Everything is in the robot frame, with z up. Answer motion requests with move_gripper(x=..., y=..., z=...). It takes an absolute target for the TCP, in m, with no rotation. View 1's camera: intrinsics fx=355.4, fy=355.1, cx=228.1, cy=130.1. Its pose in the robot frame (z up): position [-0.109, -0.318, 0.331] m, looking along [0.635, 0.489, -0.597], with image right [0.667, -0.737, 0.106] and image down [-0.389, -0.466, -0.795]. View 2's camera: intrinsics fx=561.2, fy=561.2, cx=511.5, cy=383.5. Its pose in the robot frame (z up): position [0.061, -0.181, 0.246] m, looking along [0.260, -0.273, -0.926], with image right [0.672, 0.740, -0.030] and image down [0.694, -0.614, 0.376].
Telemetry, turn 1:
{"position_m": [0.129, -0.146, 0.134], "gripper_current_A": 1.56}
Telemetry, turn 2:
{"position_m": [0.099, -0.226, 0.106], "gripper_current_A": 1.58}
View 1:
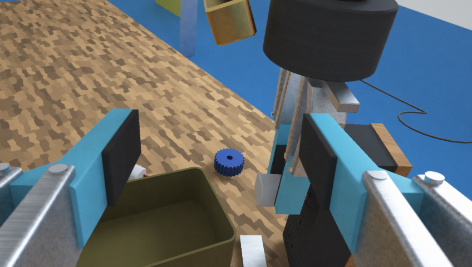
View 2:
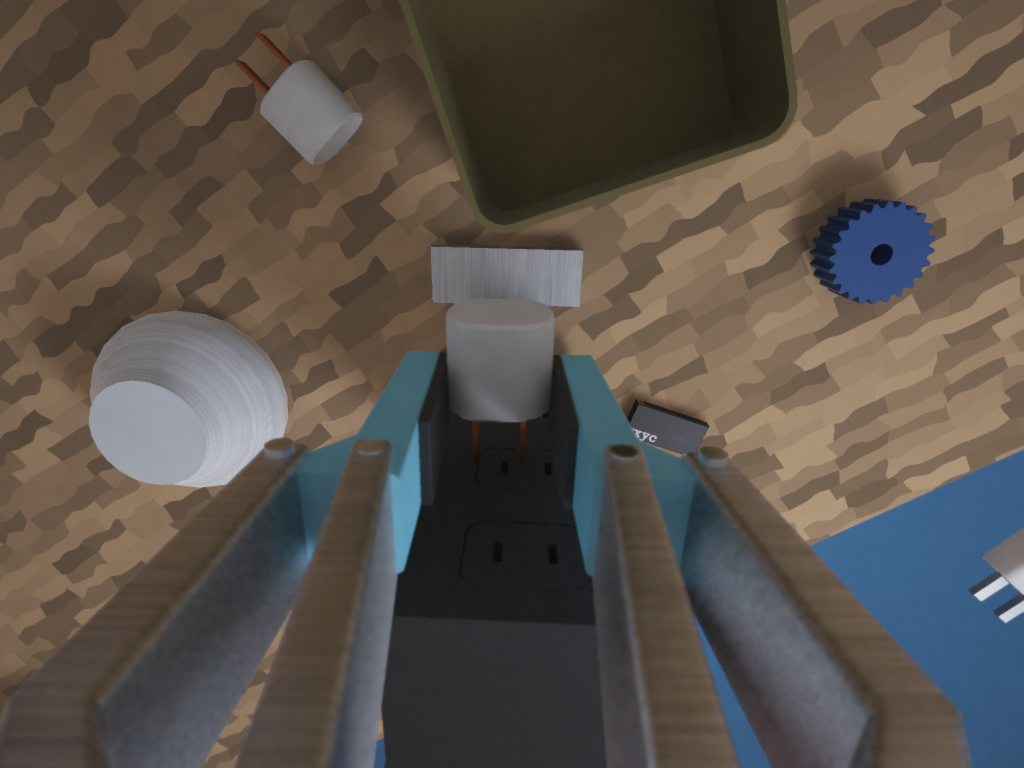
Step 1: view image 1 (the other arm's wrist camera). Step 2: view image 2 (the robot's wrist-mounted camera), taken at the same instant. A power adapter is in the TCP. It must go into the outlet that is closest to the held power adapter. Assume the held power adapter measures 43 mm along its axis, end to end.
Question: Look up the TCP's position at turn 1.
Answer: [0.129, -0.146, 0.134]
